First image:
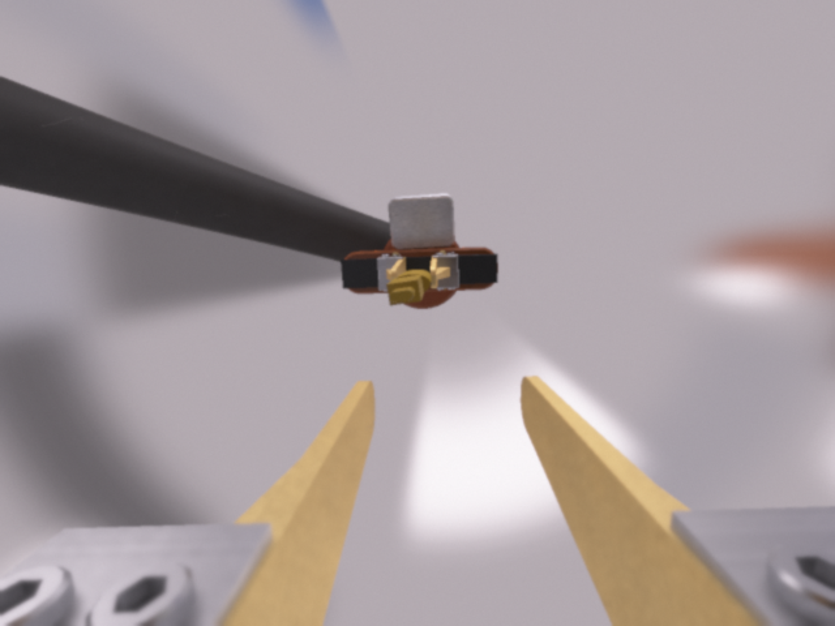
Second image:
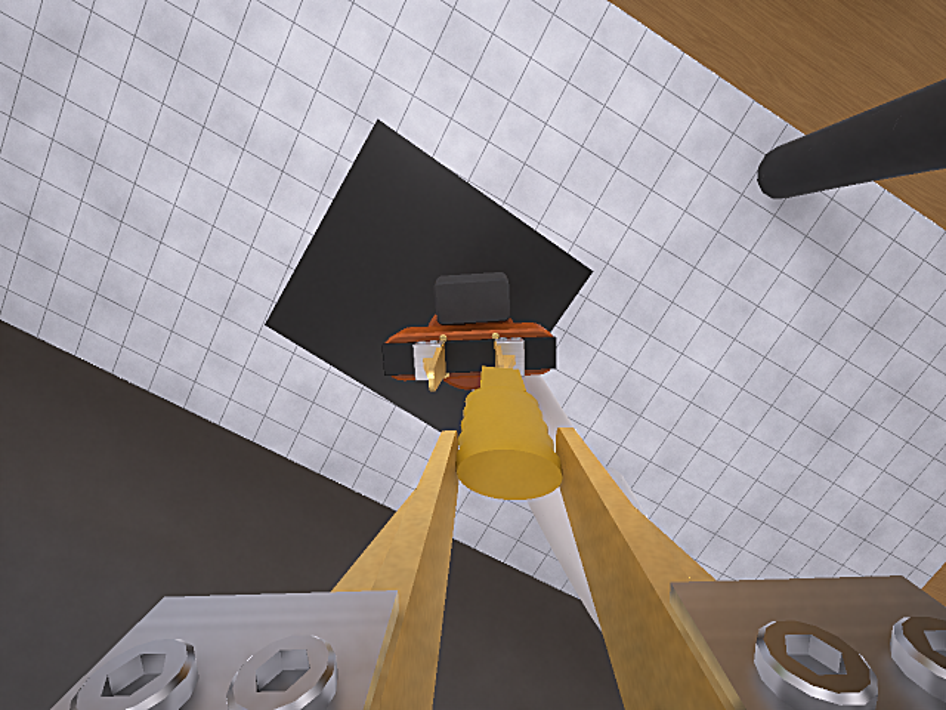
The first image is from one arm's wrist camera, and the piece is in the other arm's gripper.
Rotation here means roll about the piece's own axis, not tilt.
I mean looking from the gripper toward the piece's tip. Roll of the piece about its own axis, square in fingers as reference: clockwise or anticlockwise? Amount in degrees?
6.4 degrees clockwise
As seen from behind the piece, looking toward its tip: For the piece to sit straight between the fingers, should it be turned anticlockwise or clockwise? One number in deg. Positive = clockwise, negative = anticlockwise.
-6.4
